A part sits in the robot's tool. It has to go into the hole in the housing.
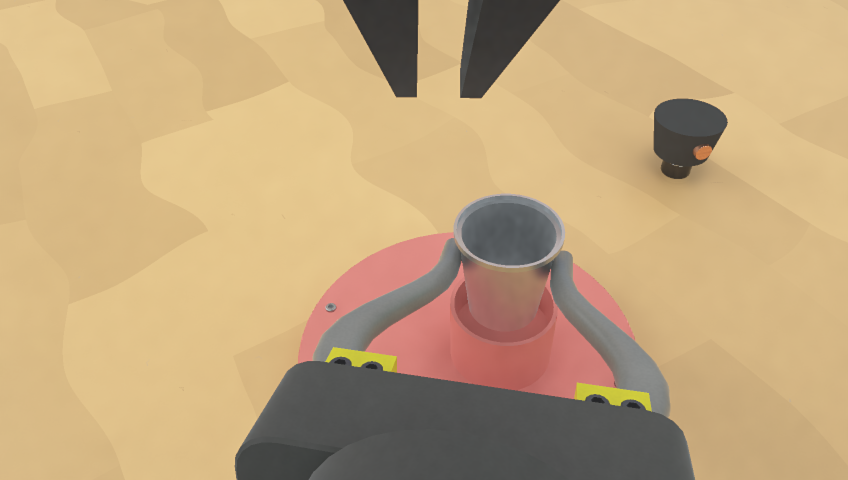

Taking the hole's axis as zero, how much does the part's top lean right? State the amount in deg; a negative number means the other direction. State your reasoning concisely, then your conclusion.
Bottom at (502, 304)
30 mm back along its center line: (507, 244)
If it were straight, that would be at (507, 244)
The difference has a component of 0.1 px right
At about 3.03 px/mm, that's 0.1 / 3.03 = 0.0 mm
Its top leans asin(0.0 / 30) = 0° that way
So: 0

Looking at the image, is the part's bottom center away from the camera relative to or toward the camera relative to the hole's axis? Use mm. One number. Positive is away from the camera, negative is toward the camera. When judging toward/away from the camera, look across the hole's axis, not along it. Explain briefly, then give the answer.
Bottom at (502, 304), hole at (503, 303)
Gap along the axis ≈ 10.8 mm
Pushed straight in, it lands at (501, 323)
Its miss has a component of 20.6 px toward the camera
Scale that way ≈ 1.99 px/mm
Offset = 20.6 / 1.99 = 10.4 mm
So: -10.4
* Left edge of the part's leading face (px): (468, 301)
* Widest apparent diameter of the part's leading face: 69 px
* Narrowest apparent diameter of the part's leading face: 51 px
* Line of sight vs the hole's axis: 42°
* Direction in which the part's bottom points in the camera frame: [0.03, 0.73, 0.68]
